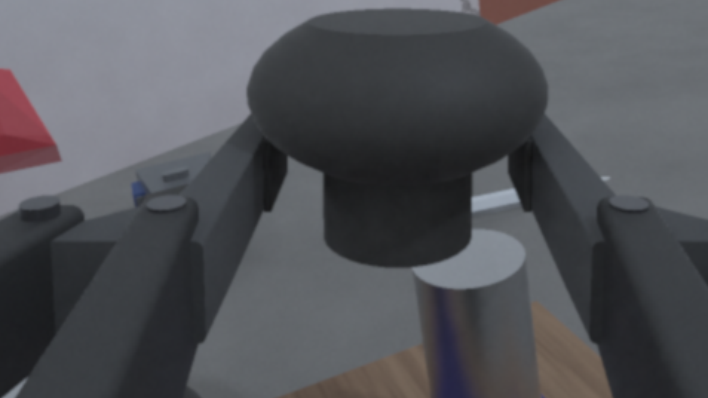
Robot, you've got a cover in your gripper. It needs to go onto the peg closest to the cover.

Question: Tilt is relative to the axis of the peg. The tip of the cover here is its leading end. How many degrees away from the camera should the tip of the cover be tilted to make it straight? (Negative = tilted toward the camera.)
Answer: 3°
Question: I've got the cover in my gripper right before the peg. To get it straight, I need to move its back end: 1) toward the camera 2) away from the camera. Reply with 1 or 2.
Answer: 1
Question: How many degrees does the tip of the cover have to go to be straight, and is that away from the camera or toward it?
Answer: 3°, away from the camera
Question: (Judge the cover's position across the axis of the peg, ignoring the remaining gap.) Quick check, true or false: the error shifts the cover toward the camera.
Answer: True
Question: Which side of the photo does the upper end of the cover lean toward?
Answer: The right.
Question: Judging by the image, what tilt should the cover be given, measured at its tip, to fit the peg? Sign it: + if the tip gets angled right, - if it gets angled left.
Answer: 8°
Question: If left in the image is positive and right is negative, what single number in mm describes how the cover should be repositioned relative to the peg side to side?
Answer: -12 mm
